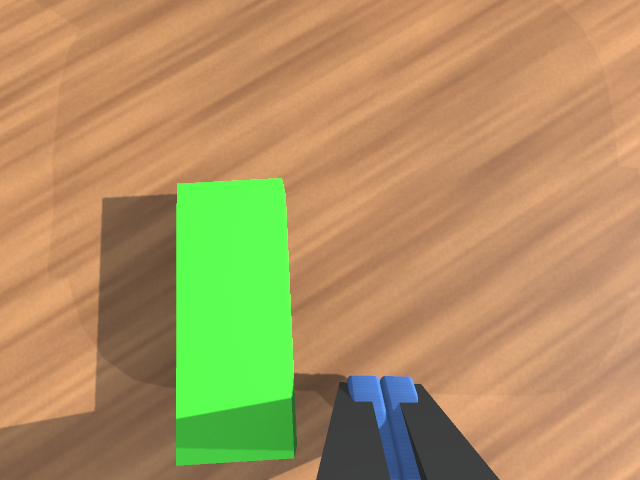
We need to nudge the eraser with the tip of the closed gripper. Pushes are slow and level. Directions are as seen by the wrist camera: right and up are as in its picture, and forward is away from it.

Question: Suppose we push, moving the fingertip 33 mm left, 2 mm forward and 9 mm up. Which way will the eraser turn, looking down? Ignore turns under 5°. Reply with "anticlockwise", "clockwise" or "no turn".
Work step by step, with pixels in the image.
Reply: The push goes from (378, 404) to (222, 356).
In the image, it goes mostly left.
The center of mass is at (237, 314).
The push's line passes below the center of mass.
Pushing left, below the center of mass, turns it clockwise.
Answer: clockwise
